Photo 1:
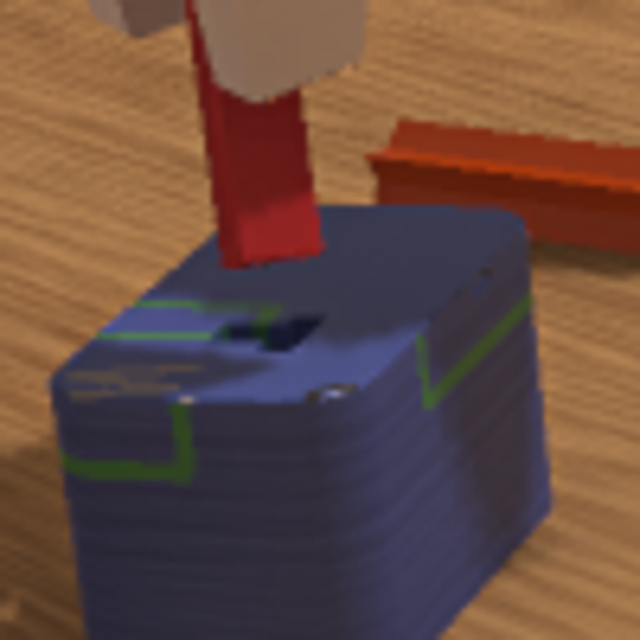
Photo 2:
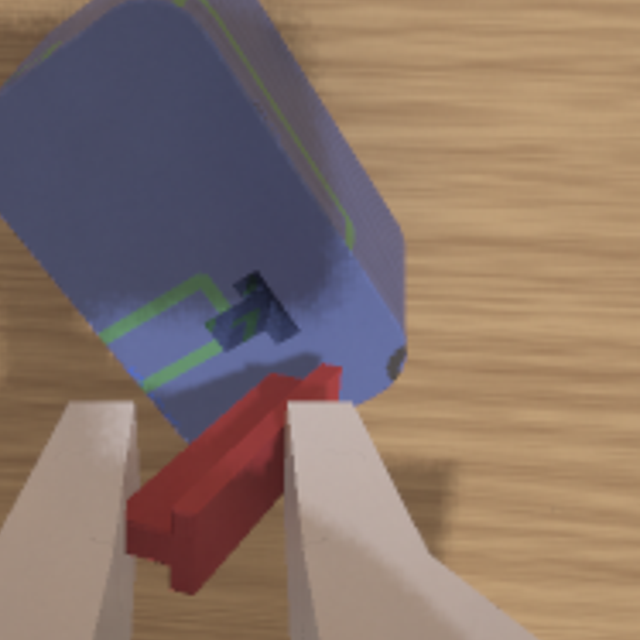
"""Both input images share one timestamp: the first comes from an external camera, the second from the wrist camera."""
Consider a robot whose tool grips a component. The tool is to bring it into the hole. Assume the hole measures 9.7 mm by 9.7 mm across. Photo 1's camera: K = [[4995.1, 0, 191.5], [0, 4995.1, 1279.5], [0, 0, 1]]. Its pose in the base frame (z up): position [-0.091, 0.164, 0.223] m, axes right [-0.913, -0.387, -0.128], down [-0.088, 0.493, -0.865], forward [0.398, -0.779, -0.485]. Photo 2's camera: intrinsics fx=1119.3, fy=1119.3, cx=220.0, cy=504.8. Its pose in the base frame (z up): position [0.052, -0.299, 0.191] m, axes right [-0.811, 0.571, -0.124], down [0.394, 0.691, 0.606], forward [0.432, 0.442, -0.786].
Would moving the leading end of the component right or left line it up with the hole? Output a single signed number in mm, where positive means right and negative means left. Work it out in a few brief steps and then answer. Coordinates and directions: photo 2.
Tip at [304, 393], hole at [246, 320]
Gap along the axis ≈ 9.5 mm
Pushed straight in, it lands at [309, 352]
Its miss has a component of 68.1 px right
Scale that way ≈ 8.15 px/mm
Offset = 68.1 / 8.15 = 8.4 mm
Final answer: -8.4
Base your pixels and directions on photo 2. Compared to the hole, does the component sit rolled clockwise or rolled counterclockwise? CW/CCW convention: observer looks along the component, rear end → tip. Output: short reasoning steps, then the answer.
Across its tip, its midline runs from [271, 385] to [339, 400]
Matched to the hole, that would run from [275, 406] to [335, 379]
So it's rolled about 35° clockwise
Final answer: clockwise
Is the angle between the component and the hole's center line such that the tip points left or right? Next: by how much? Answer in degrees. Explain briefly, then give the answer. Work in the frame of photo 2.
Tip at [304, 393]
30 mm back along its center line: [195, 501]
If it were straight, that would be at [284, 558]
The difference has a component of 97.6 px left
At about 10.48 px/mm, that's 97.6 / 10.48 = 9.3 mm
Its rear end leans asin(9.3 / 30) = 18° that way, so its tip points right
Final answer: 18° right
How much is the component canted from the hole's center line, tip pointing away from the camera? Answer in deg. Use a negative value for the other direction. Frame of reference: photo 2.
7
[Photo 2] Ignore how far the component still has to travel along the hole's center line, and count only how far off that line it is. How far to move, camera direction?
3.0 mm toward the camera.
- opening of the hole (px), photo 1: [263, 332]
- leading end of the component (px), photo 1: [261, 264]
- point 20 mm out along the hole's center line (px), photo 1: [237, 126]
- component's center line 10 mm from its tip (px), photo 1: [246, 154]
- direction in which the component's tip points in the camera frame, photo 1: [0.14, 0.98, 0.17]
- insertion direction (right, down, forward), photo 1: [0.13, 0.87, 0.48]
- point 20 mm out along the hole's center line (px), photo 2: [226, 408]
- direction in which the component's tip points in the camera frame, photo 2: [0.41, -0.42, 0.81]
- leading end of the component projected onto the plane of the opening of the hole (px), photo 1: [273, 362]
